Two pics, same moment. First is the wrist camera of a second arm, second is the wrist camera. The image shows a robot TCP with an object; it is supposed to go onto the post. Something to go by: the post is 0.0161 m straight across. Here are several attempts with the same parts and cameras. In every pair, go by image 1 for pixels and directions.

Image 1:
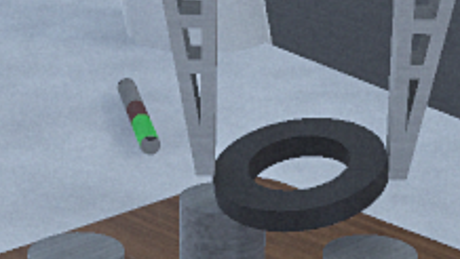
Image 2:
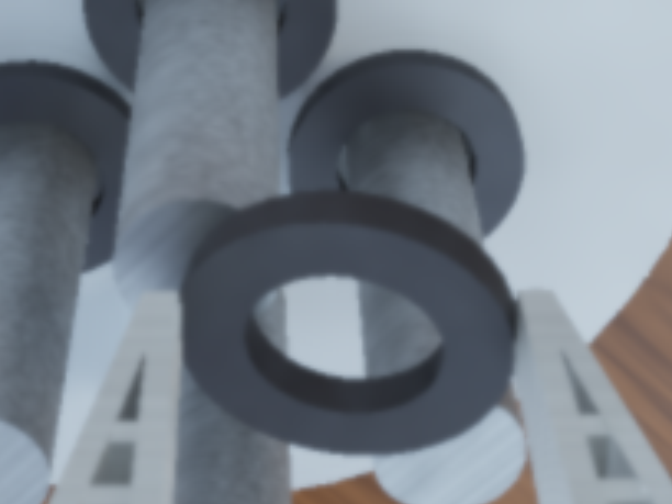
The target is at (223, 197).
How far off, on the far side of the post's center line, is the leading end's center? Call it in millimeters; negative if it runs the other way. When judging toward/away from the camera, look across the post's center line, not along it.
-2.1

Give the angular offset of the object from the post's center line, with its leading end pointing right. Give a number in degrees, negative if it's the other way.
9

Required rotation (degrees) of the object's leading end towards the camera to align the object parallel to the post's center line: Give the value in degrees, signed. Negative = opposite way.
11

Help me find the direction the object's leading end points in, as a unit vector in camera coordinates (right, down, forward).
[0.14, 0.83, 0.54]

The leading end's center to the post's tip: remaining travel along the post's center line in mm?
4.0 mm

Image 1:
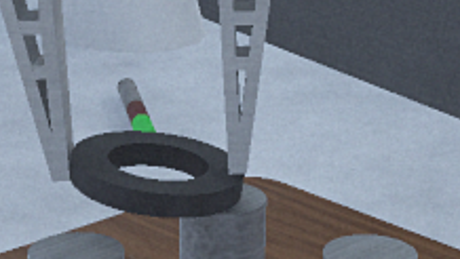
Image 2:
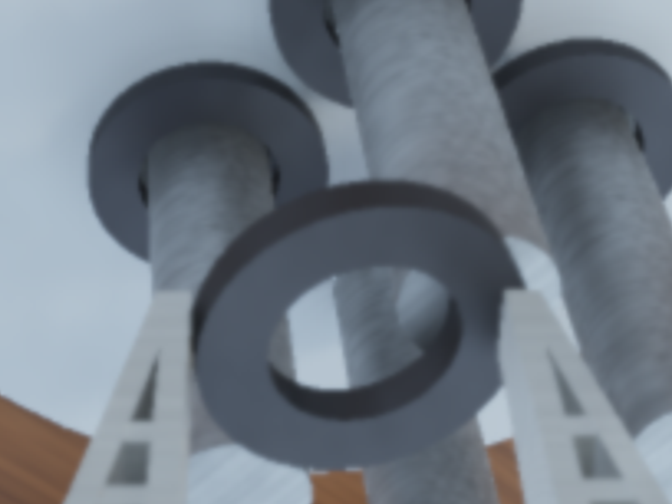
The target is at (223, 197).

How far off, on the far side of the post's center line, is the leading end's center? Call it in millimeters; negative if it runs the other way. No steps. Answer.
1.3

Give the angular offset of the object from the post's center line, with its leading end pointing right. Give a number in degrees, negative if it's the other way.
-7

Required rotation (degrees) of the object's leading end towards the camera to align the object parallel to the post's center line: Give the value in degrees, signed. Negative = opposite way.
0

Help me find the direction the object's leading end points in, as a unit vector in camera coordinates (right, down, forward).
[-0.14, 0.92, 0.37]

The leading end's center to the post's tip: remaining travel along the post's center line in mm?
2.0 mm

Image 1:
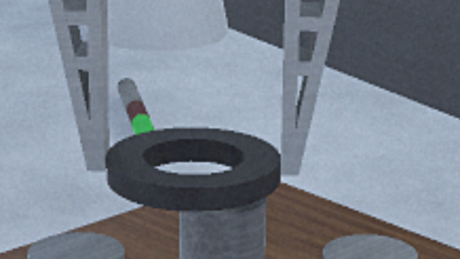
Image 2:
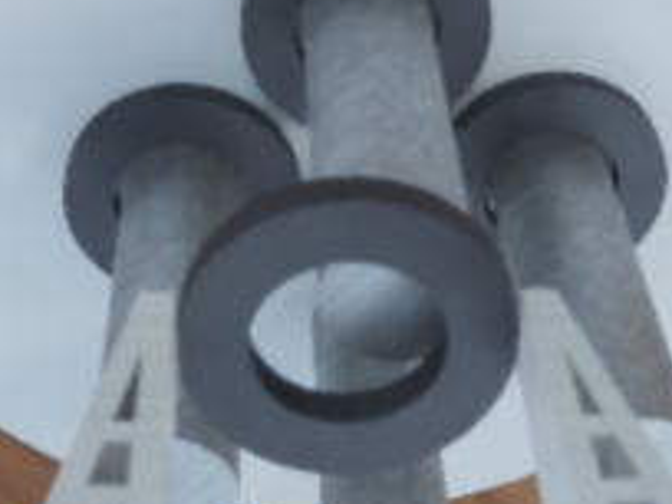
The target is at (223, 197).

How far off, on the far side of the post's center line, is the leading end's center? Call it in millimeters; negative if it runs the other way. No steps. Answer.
0.4

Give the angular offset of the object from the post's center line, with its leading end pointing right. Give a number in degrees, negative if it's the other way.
0

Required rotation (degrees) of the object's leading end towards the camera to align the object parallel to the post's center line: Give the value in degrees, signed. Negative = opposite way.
0

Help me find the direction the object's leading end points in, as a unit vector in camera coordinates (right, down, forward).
[-0.03, 0.92, 0.38]

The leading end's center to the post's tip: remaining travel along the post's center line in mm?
3.4 mm

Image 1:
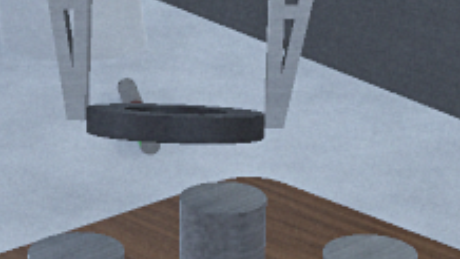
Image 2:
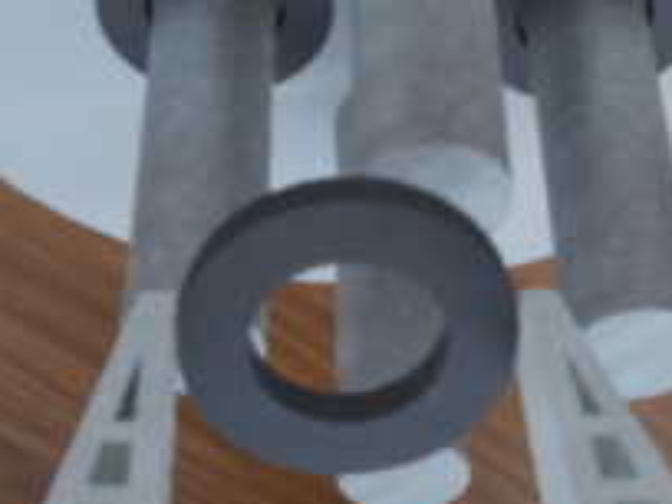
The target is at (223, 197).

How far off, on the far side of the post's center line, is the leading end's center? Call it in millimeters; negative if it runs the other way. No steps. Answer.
-2.4

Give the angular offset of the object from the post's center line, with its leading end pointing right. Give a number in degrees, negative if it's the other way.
-2

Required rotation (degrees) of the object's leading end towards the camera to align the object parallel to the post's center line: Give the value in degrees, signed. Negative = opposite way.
-15

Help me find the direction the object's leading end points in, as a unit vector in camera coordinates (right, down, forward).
[-0.04, 0.99, 0.14]

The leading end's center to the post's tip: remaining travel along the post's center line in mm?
12.9 mm
